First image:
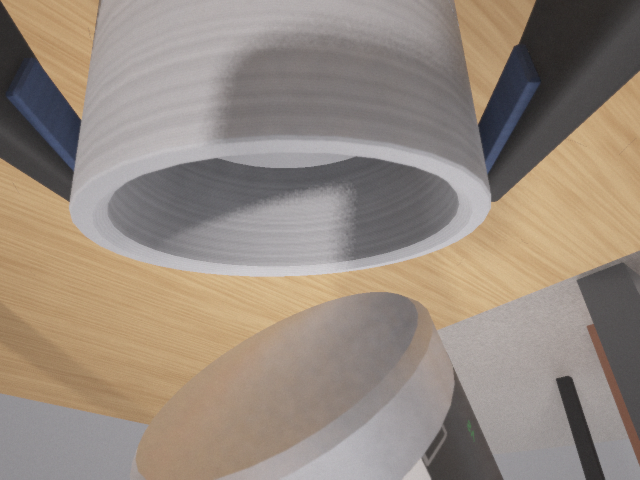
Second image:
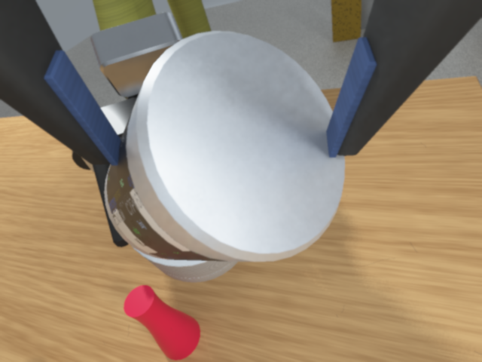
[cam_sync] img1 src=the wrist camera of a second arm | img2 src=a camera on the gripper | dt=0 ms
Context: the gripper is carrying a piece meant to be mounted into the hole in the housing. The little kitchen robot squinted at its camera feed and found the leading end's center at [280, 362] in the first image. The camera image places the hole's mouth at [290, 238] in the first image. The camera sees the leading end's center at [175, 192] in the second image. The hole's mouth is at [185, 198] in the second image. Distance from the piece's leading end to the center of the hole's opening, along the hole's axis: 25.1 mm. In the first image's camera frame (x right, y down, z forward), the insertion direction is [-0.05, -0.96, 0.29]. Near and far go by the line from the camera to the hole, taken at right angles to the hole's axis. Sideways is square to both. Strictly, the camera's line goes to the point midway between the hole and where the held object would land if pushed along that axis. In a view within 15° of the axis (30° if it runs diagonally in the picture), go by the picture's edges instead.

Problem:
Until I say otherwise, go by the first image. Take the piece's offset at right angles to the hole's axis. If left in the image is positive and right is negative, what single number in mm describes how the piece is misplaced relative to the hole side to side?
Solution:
+3 mm
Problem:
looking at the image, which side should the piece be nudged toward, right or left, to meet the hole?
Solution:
right
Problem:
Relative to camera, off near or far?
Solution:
Far
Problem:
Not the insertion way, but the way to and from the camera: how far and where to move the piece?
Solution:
8 mm closer to the camera
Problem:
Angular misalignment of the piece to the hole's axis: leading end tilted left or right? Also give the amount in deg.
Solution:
left, 24°
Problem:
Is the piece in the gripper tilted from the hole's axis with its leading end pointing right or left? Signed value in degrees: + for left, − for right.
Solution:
24
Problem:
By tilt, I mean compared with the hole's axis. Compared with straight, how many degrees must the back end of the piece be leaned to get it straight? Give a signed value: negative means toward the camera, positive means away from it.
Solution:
-22°
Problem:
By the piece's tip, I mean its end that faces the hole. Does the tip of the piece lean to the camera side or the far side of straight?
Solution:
It leans to the camera side, by 22°.
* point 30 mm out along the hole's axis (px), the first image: [294, 389]
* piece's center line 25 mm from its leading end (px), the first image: [329, 460]
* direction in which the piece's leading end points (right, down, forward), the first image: [-0.42, -0.90, -0.12]
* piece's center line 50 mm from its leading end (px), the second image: [215, 167]
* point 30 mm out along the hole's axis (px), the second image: [175, 173]
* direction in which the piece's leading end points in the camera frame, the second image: [-0.48, 0.22, 0.85]
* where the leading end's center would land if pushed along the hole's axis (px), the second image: [183, 211]
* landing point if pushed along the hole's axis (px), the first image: [277, 249]
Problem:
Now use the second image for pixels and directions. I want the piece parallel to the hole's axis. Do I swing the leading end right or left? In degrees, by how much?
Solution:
right, 20°
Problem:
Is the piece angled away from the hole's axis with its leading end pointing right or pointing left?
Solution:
left
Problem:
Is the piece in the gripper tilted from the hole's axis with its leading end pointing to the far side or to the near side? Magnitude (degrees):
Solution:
far side, 26°
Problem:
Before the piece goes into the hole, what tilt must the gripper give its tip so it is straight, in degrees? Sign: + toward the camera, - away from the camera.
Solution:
+26°
